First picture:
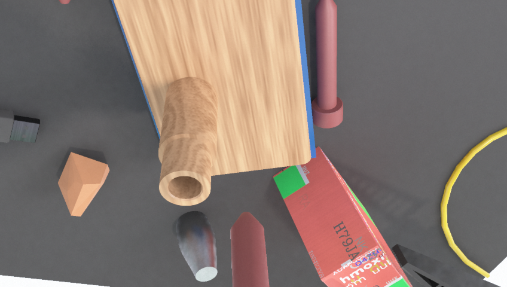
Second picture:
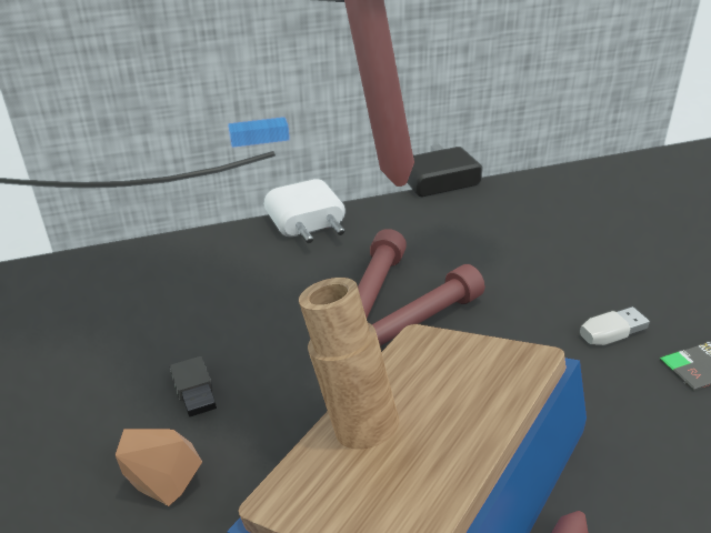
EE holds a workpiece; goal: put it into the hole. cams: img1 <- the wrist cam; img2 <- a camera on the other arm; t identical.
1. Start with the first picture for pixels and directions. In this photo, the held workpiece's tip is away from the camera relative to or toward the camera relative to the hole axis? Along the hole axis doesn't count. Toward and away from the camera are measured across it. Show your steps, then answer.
The first picture: tip at (246, 215), hole at (184, 188)
The second picture: tip at (400, 184), hole at (327, 293)
Let g be the gap along the axis, d the offset away from the first picture's camera, and s the offset to the right in the first picture
s ≈ 21.8 mm
In the first picture it looks 7.2 mm out along the axis: 0.73 g + 0.68 d - 0.05 s = 7.2
In the second picture it looks 25.5 mm out along the axis: 0.88 g - 0.26 d - 0.39 s = 25.5
Solving: g = 32.1 mm, d = -22.2 mm
Final answer: Toward
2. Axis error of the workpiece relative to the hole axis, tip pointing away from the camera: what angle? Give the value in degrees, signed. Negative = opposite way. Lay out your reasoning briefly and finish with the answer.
If it were straight, the workpiece would be seen about 50° from end-on
It's seen about 50° from end-on
Its rear end leans 50 - 50 = 0°
Final answer: 0
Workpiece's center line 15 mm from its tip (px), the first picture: (248, 253)
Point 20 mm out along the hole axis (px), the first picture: (181, 229)
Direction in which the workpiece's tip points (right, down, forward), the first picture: [-0.06, -0.67, 0.74]
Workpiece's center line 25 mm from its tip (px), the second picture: (385, 105)
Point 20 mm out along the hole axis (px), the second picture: (312, 239)
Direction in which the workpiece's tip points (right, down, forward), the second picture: [0.21, 0.86, 0.47]
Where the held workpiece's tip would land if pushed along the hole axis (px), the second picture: (421, 274)
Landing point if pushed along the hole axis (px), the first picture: (244, 147)
